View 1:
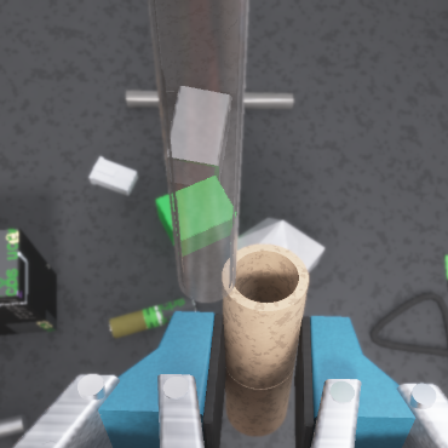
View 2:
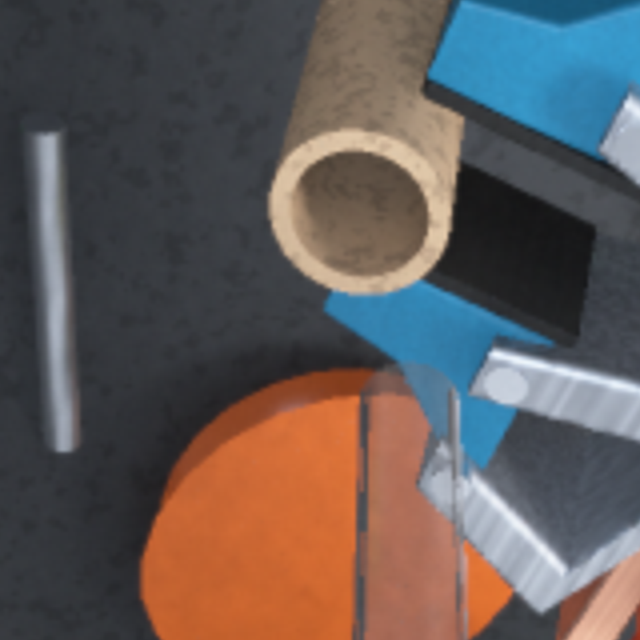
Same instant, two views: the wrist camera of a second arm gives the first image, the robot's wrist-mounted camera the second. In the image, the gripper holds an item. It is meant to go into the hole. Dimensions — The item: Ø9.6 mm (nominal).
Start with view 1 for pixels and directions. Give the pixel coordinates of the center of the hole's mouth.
[265, 275]

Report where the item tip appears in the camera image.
[207, 278]

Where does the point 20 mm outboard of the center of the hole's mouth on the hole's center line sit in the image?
[270, 200]

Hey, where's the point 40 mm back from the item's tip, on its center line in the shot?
[200, 70]

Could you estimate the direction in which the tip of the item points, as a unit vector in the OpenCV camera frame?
[-0.11, 0.55, 0.83]

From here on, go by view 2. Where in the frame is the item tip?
[409, 404]

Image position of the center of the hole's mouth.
[359, 215]

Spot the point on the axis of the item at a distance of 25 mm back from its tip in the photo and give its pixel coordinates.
[410, 578]

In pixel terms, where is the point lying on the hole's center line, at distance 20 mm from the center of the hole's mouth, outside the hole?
[336, 335]

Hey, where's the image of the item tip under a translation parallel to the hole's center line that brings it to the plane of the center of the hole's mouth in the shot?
[418, 338]

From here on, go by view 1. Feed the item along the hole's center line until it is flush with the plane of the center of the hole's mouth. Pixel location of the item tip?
[209, 316]

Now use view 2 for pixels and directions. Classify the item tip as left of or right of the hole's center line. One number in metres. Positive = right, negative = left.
0.008

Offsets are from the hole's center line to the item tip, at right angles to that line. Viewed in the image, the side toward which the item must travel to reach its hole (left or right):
Left

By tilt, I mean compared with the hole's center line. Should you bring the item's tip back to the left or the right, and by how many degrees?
The right, 5°

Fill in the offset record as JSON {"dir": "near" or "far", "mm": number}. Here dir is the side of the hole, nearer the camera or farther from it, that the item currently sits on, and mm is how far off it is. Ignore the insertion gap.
{"dir": "far", "mm": 12}

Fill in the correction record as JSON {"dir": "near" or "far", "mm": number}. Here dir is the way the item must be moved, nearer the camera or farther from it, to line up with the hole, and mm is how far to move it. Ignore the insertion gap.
{"dir": "near", "mm": 12}

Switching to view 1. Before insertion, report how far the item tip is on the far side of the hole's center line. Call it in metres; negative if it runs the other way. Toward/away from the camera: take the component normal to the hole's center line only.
-0.010

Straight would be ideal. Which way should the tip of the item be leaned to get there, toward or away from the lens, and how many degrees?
Toward the lens, 5°

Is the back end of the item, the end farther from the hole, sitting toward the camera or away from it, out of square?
Toward the camera
